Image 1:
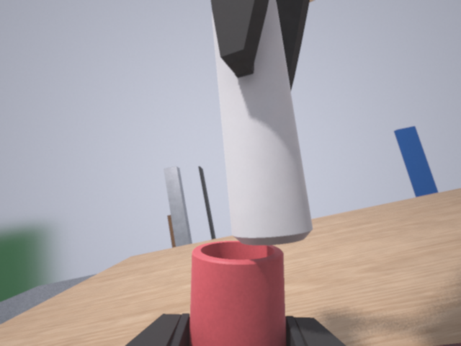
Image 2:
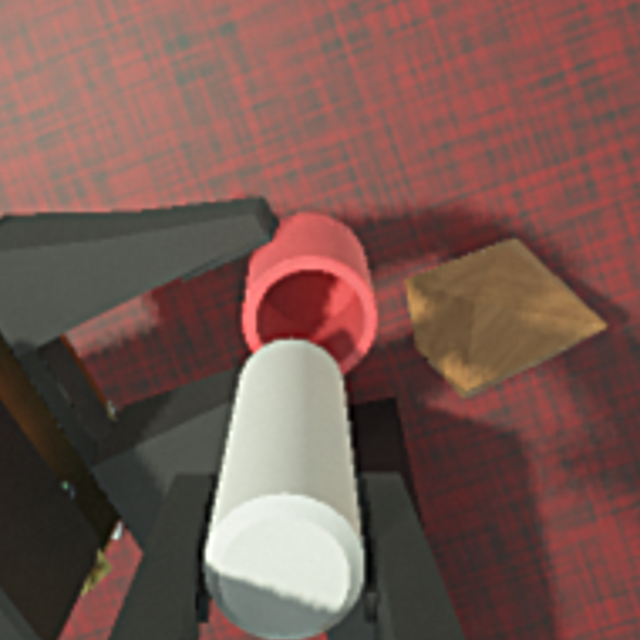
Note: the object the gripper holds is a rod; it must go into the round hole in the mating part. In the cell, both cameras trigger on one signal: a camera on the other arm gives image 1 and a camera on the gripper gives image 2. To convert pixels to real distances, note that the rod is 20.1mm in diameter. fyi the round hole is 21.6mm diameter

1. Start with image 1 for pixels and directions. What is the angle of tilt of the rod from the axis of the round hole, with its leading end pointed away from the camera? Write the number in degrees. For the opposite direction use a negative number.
-2
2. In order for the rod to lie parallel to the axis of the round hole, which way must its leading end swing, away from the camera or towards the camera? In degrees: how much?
2° away
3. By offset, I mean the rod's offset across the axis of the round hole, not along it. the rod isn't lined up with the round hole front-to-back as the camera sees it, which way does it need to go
back, away from the camera
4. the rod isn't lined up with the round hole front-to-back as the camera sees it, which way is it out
forward, toward the camera
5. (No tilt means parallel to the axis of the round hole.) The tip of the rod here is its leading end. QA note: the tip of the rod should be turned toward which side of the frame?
Left
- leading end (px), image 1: [272, 239]
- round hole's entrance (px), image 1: [237, 249]
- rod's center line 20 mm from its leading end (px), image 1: [262, 162]
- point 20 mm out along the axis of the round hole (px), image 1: [237, 181]
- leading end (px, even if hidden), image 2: [291, 385]
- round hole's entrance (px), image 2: [310, 321]
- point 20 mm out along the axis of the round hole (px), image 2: [312, 364]
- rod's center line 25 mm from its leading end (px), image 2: [289, 436]
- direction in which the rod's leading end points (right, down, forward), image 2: [0.01, -0.19, 0.98]
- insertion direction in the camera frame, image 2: [0.00, -0.30, 0.95]
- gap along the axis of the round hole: 4.5 mm
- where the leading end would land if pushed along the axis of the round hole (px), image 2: [291, 375]
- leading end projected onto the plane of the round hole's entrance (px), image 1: [272, 257]
